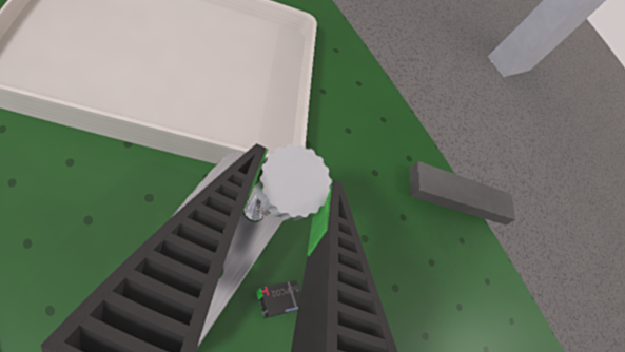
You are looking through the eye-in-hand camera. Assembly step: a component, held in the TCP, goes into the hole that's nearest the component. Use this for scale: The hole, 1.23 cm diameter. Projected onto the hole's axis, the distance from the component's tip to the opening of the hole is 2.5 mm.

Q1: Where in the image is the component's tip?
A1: (254, 209)
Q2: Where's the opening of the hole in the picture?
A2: (253, 211)
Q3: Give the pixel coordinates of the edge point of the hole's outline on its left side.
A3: (242, 208)
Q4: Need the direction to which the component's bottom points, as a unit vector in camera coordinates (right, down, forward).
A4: [-0.48, 0.25, 0.84]
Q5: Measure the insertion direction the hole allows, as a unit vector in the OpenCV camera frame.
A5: [-0.46, 0.47, 0.76]
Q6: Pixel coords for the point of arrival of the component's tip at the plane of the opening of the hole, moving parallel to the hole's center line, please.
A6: (253, 211)
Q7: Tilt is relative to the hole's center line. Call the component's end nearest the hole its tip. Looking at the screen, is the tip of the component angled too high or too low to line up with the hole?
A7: Too high
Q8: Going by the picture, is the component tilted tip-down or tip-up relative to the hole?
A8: tip-up
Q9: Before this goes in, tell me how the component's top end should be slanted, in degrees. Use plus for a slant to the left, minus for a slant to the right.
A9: +2°
